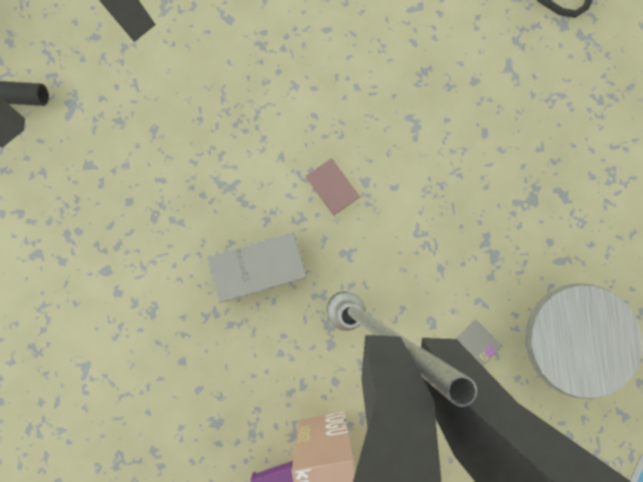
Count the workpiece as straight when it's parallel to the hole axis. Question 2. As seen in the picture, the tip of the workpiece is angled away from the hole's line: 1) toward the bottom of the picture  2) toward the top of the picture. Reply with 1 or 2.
2
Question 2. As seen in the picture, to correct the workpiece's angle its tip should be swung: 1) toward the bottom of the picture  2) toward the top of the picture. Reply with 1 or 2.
1
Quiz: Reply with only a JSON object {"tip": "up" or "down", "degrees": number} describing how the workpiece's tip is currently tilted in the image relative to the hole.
{"tip": "up", "degrees": 1.8}
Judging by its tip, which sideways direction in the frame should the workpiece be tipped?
Right
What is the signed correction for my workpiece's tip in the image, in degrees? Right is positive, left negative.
3.2°
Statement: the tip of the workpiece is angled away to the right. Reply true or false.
false
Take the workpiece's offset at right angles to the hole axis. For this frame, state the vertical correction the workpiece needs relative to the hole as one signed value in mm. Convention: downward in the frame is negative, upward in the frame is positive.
-3.4 mm
